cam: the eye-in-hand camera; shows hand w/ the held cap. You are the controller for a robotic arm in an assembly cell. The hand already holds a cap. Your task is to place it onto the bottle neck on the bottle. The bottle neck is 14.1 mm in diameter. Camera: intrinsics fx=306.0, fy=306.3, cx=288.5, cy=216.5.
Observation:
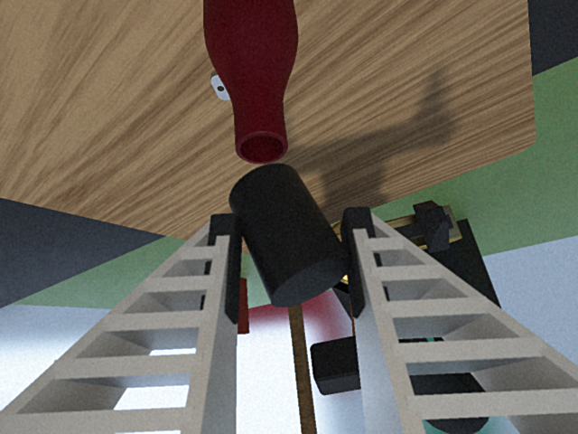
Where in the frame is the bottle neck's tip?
(262, 149)

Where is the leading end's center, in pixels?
(264, 191)

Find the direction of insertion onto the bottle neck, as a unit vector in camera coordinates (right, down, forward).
[-0.11, -0.91, 0.41]

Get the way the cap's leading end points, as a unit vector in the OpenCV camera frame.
[-0.41, -0.75, 0.52]

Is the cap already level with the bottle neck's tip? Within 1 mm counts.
no

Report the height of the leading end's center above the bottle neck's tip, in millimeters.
11.8 mm

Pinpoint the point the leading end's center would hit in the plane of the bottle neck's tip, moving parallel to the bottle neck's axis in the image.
(261, 153)

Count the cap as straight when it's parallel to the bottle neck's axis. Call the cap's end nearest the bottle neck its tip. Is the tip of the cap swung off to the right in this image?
No.

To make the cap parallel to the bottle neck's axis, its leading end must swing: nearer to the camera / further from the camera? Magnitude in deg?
nearer, 10°

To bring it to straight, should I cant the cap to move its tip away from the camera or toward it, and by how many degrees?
Tip toward the camera, 10°

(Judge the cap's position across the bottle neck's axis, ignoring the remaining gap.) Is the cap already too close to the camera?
No

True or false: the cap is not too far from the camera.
False
